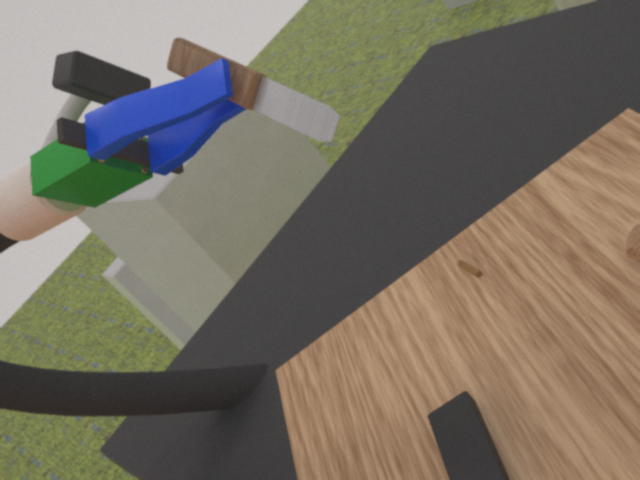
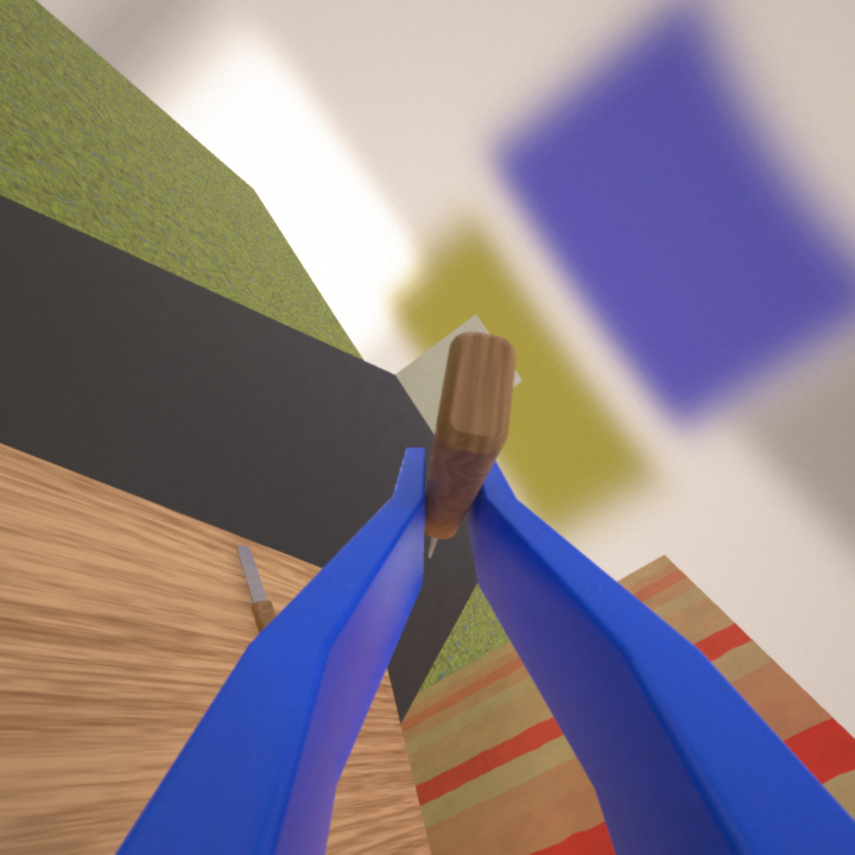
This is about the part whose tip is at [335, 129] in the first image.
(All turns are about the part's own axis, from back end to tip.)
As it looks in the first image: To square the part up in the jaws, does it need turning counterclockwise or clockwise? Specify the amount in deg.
Clockwise, 9°
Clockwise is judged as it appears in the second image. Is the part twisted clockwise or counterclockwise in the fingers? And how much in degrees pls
Clockwise, 9°
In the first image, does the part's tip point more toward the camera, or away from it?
Toward
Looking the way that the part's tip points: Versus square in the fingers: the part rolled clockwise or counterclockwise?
Clockwise
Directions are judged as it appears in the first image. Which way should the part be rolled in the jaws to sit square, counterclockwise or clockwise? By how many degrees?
Clockwise, 9°
